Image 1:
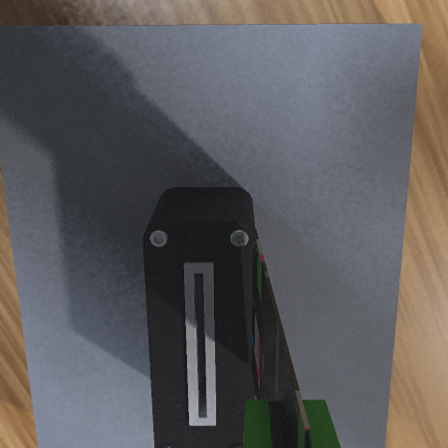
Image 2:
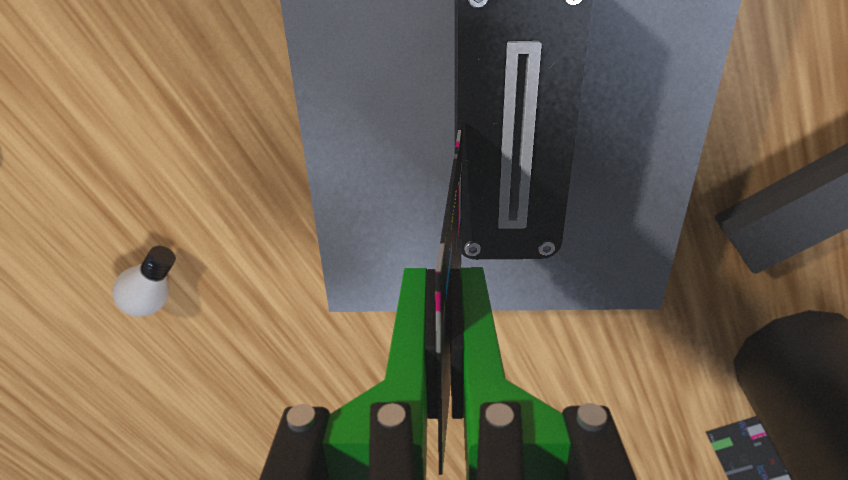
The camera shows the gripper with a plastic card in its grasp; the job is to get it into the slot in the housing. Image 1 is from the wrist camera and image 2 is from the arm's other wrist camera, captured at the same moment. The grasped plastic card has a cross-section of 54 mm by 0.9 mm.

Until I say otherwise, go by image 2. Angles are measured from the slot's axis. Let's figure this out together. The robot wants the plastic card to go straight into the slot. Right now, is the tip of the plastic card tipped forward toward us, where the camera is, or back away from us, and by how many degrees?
Back away from us, 5.4 degrees.
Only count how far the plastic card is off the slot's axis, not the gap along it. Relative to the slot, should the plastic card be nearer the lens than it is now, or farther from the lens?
Nearer
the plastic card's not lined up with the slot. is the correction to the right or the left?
to the right
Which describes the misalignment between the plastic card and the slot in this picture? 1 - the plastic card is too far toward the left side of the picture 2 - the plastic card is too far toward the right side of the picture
1
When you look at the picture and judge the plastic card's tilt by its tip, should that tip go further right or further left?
The tip should go further left.
